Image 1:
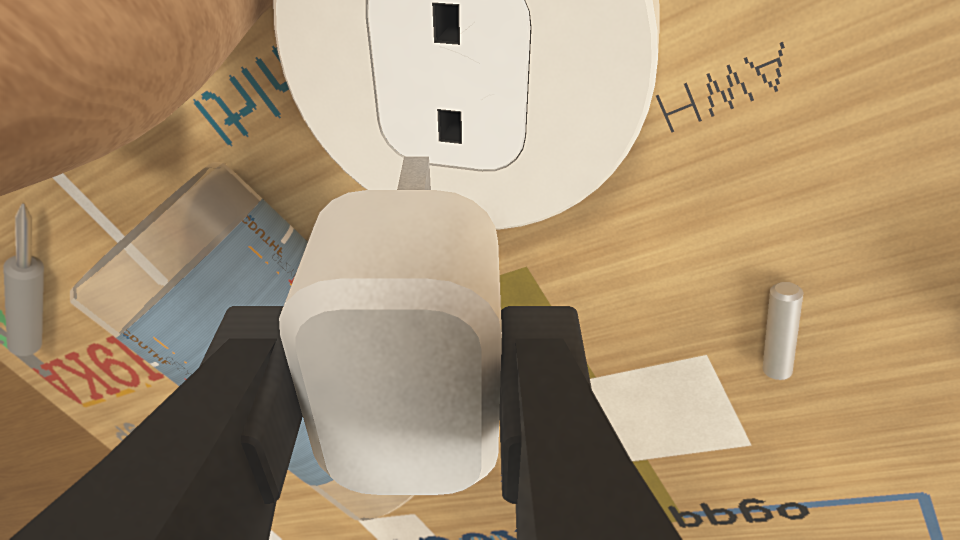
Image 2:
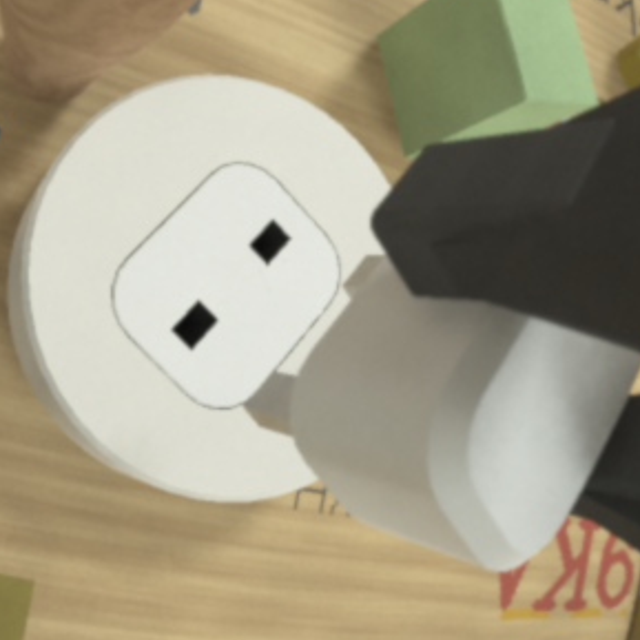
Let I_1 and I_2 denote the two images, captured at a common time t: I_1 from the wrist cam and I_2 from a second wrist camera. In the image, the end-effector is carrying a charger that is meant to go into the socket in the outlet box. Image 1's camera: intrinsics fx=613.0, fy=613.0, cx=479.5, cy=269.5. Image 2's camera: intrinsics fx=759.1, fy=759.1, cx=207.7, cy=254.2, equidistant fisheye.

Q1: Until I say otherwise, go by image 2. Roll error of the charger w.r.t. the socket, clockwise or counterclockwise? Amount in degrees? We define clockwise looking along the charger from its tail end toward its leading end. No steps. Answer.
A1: 0 degrees

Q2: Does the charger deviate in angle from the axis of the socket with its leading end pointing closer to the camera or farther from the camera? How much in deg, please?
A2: closer, 8 degrees

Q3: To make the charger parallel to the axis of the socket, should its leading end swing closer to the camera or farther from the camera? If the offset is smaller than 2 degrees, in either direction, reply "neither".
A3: farther

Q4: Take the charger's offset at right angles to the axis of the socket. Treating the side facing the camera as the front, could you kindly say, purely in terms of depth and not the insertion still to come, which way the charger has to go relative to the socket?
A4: Toward the back

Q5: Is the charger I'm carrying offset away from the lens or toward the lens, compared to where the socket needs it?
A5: It's offset toward the lens.
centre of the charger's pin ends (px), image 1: [421, 228]
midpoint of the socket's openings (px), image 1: [448, 78]
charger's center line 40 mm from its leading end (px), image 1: [397, 410]
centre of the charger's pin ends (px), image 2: [313, 337]
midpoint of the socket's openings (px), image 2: [233, 282]
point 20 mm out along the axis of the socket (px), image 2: [283, 265]
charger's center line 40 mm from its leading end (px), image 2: [574, 370]
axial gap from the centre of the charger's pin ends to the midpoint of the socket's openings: 37.0 mm
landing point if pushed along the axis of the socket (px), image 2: [211, 351]
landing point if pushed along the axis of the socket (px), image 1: [473, 134]
